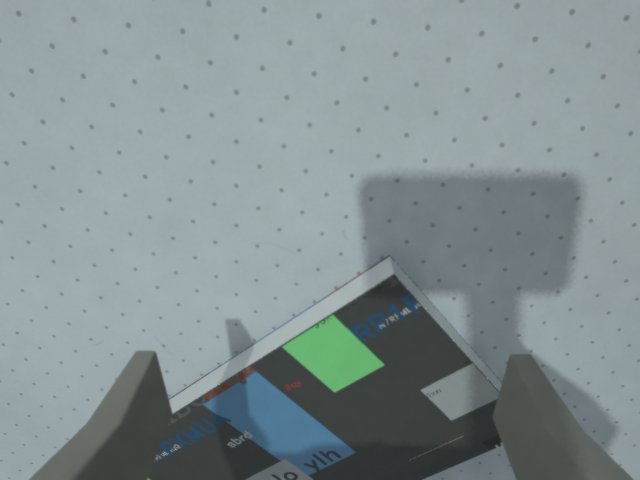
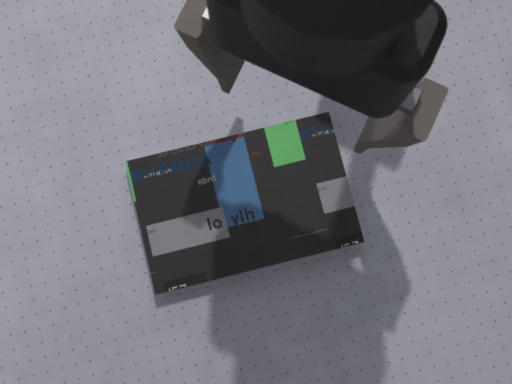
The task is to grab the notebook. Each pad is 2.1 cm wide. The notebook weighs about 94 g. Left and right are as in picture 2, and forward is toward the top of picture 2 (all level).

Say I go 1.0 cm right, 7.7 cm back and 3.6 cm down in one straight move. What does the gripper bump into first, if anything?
The notebook
